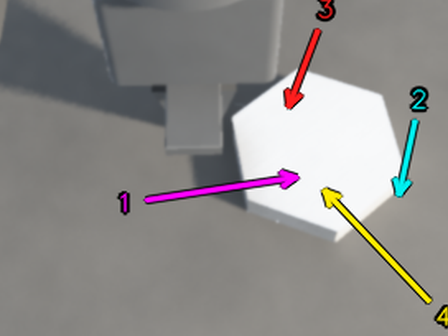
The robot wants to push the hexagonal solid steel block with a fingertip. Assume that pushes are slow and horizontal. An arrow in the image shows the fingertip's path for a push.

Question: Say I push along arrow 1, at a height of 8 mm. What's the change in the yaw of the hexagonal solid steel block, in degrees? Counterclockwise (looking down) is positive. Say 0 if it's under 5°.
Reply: 10
